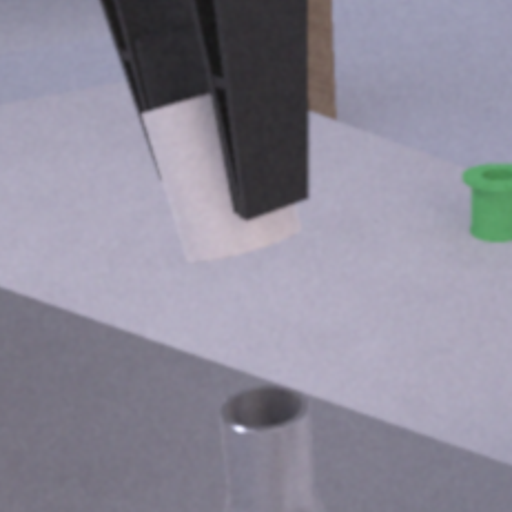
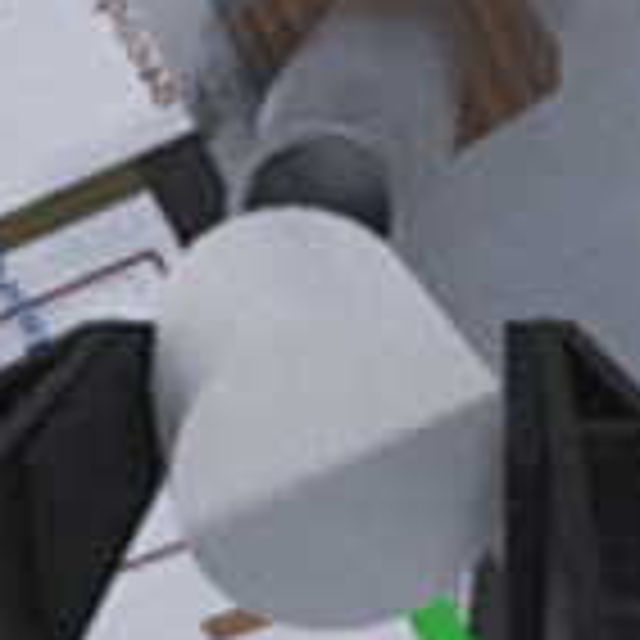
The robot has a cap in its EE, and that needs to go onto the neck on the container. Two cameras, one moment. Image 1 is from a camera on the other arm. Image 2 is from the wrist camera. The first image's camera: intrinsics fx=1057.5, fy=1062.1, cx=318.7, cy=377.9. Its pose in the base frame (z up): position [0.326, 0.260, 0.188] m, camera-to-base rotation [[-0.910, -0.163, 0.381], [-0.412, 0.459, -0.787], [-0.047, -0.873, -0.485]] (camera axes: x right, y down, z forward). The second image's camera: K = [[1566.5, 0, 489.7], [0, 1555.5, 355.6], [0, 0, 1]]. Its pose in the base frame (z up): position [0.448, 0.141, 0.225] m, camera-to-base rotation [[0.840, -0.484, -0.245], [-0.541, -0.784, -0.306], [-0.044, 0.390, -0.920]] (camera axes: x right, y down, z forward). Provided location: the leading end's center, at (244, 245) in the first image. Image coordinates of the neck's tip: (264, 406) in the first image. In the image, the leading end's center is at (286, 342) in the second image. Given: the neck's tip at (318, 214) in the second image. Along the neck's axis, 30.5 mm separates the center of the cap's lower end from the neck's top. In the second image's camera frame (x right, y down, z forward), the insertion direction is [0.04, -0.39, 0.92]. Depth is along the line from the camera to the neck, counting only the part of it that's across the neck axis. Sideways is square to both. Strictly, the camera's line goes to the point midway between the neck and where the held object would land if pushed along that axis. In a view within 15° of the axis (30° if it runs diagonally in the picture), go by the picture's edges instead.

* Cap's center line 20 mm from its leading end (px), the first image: (210, 127)
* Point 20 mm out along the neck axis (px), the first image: (256, 306)
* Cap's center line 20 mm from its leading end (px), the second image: (334, 444)
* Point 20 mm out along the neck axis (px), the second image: (280, 292)
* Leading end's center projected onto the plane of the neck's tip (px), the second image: (342, 213)
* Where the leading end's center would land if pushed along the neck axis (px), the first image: (258, 402)

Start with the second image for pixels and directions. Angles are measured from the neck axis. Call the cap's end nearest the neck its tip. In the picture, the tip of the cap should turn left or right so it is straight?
right

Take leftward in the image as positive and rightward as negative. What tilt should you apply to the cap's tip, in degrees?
-14.4°

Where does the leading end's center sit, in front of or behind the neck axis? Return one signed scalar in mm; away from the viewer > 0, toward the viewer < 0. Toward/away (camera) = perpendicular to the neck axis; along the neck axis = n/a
-1.0

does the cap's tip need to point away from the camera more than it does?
no

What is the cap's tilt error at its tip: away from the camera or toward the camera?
The tip is off by 11.2° away from the camera.

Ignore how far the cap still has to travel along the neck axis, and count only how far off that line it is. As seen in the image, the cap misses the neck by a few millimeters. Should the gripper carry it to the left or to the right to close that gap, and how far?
To the left, 2.0 mm

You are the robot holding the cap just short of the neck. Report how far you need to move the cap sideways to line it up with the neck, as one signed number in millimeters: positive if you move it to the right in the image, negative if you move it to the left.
-2.0 mm
